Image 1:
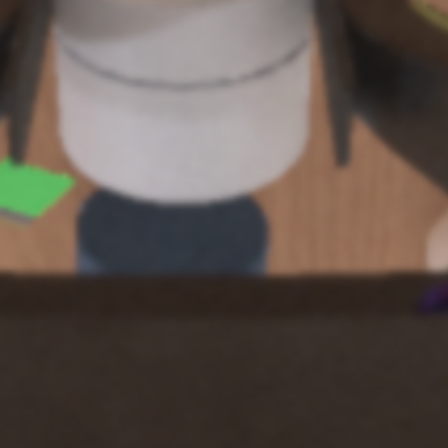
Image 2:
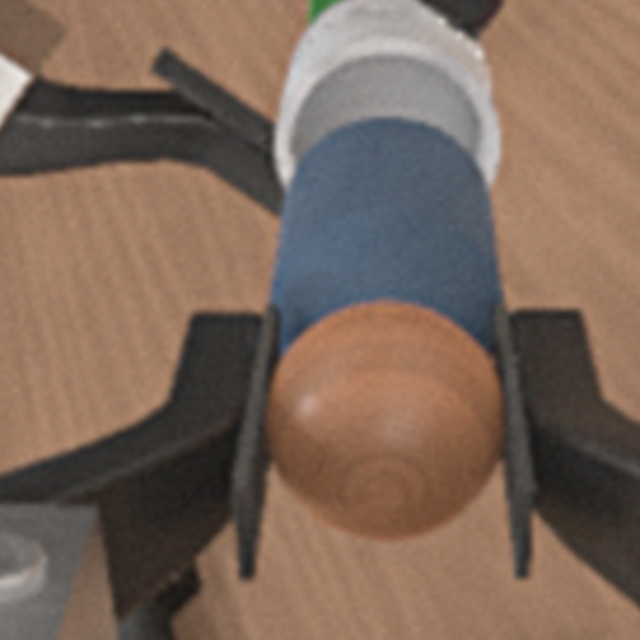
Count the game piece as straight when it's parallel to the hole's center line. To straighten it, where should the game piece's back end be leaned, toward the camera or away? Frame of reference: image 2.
It should be leaned toward the camera.

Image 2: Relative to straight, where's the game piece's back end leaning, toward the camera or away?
It's leaning away from the camera.

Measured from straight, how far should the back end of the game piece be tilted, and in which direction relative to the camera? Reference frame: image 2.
4°, toward the camera

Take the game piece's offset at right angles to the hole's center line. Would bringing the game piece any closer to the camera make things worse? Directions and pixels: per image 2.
No

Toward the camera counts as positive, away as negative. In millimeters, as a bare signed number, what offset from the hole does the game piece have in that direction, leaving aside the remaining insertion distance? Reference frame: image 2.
-1.9

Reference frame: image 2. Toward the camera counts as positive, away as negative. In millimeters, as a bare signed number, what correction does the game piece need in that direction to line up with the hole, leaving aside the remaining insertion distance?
1.9
